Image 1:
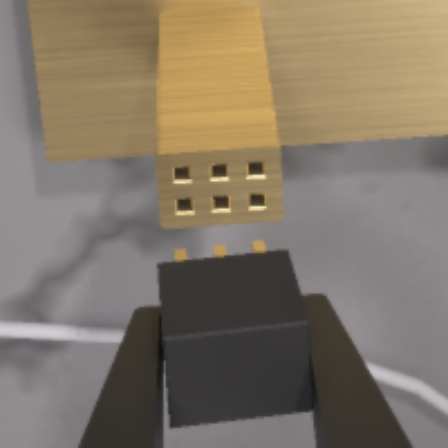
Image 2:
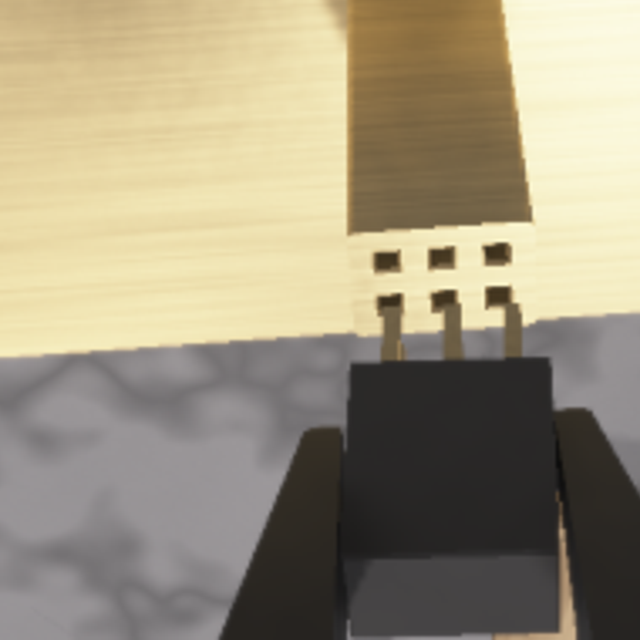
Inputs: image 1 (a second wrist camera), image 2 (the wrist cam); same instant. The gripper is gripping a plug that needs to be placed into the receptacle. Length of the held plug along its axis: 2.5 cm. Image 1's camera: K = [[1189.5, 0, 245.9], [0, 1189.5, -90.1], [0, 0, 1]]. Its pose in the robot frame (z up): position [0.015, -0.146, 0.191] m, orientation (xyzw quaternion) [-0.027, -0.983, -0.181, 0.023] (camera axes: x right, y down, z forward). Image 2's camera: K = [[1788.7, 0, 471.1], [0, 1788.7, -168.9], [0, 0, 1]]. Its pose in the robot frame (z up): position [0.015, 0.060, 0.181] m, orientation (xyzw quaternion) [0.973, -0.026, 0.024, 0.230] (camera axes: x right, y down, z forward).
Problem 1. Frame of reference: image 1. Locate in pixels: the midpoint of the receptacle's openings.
(220, 188)
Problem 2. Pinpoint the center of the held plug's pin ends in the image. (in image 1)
(220, 268)
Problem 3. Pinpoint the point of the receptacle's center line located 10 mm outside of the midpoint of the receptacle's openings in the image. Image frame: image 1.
(222, 232)
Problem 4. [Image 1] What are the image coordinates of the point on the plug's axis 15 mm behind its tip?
(231, 329)
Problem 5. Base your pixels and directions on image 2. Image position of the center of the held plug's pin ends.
(453, 329)
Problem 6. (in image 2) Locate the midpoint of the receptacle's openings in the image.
(443, 279)
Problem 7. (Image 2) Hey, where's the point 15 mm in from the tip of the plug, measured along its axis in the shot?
(453, 483)
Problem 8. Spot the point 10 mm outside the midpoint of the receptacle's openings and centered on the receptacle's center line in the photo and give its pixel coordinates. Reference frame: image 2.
(448, 356)
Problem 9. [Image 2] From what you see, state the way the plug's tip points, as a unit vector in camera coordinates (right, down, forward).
[0.00, -0.59, 0.81]
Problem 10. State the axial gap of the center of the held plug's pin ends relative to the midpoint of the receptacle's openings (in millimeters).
11.6 mm
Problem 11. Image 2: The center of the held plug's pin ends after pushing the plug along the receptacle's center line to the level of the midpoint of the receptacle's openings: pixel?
(447, 241)
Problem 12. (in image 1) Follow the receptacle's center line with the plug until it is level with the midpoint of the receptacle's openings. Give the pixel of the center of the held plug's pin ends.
(217, 215)
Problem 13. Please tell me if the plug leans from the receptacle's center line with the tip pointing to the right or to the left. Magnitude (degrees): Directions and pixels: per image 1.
left, 3°
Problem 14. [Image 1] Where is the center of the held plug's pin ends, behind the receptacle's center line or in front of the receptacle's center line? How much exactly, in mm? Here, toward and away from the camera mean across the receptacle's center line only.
behind, 4.5 mm
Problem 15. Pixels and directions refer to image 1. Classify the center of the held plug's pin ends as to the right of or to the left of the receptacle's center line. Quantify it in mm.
left, 0.5 mm
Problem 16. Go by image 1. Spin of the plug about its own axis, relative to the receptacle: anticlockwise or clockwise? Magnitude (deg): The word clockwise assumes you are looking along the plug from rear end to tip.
0°
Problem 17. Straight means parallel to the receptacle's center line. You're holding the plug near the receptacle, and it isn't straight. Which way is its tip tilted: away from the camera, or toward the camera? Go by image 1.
away
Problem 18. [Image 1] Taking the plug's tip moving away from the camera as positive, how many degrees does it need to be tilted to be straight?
-10°
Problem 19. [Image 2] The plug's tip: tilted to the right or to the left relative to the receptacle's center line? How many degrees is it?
right, 4°
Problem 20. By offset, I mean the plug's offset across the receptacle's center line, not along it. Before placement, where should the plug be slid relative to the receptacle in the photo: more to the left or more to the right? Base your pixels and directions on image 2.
It should be slid more to the left.
